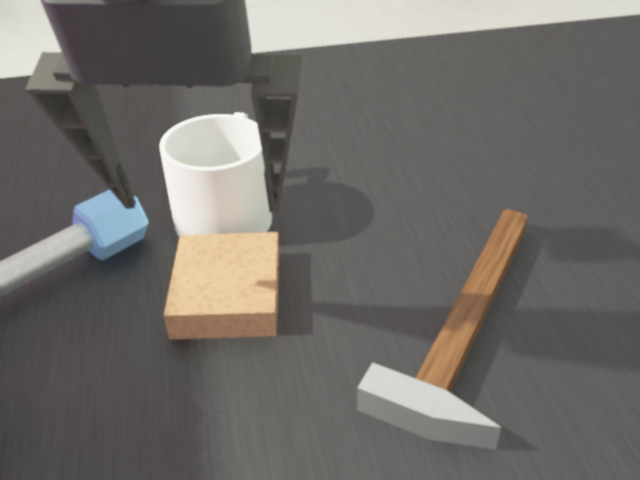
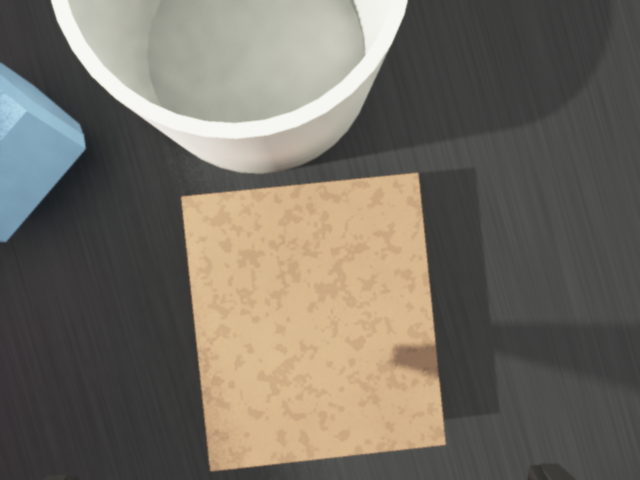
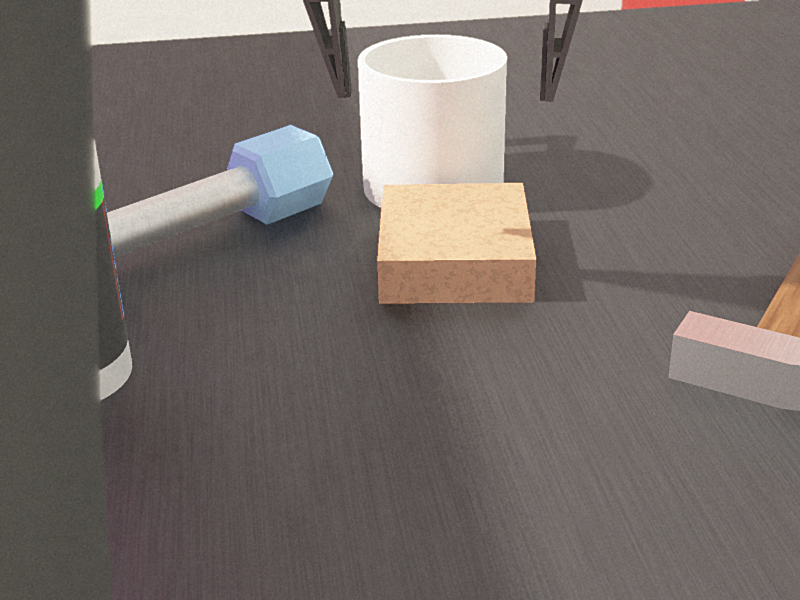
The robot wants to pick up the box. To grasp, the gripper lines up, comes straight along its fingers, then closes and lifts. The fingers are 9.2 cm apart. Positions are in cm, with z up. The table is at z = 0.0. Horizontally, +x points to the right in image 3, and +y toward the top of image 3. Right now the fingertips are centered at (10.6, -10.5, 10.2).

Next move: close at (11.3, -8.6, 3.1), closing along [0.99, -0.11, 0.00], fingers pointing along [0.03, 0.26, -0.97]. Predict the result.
The fingers miss it, and close on air.
